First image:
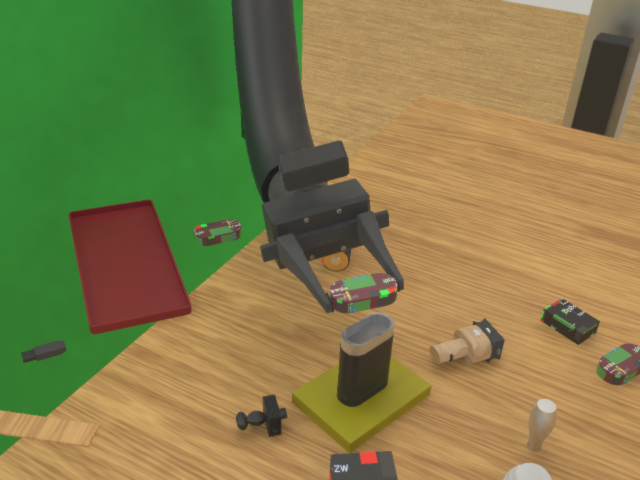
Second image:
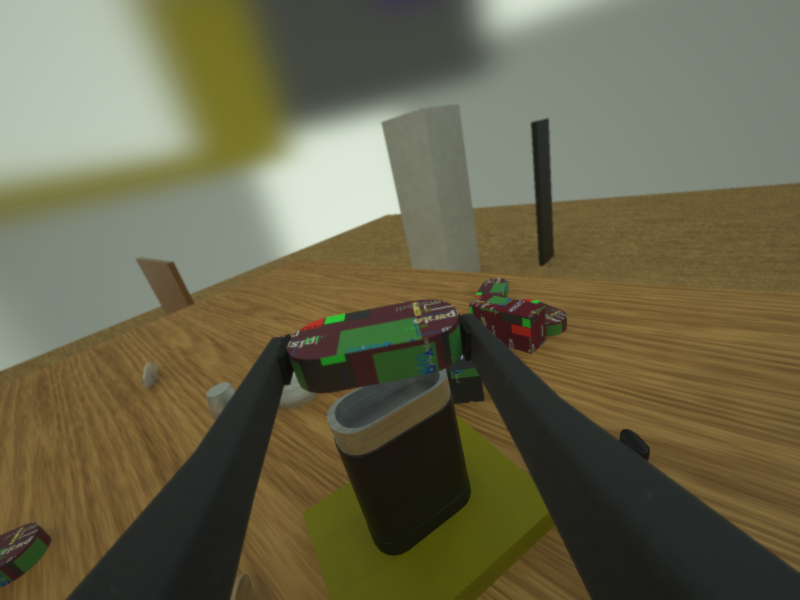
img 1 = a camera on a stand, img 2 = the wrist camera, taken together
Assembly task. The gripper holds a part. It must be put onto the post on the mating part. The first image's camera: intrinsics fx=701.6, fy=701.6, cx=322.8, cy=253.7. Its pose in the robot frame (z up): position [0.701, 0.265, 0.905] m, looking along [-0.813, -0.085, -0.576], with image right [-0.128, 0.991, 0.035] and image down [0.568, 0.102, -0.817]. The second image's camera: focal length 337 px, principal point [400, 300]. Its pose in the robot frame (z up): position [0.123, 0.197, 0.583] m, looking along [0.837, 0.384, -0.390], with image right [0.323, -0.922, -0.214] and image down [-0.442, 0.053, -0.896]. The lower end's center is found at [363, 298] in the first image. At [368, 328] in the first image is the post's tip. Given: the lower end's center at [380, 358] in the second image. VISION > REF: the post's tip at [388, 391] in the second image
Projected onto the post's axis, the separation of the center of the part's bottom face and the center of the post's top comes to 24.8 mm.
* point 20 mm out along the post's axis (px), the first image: [369, 311]
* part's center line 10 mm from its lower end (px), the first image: [363, 290]
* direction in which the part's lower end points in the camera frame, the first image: [0.01, 0.81, 0.59]
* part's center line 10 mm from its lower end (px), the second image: [374, 334]
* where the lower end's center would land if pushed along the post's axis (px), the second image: [394, 410]
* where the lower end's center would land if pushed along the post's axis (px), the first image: [361, 320]

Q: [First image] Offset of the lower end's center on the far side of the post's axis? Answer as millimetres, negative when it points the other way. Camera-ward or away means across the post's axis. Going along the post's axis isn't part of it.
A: 10.6

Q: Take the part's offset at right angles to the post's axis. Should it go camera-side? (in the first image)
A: Yes.

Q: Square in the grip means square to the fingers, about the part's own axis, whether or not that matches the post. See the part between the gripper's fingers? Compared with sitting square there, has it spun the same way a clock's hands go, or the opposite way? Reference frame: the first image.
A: It has spun the same way as a clock's hands, by 2°.

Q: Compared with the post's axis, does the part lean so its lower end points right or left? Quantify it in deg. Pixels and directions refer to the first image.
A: right, 2°

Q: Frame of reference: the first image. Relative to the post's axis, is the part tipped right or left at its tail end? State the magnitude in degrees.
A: left, 2°

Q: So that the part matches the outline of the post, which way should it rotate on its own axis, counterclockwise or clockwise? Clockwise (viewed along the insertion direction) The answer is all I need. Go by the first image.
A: counterclockwise

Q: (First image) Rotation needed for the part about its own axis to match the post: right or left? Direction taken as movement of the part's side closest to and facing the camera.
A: right

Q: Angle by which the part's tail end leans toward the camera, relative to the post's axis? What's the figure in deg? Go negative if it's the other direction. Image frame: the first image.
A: 1

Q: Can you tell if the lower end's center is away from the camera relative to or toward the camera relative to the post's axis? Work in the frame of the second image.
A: toward

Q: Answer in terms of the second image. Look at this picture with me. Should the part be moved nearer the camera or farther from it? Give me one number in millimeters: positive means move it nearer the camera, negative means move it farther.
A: -12.4 mm
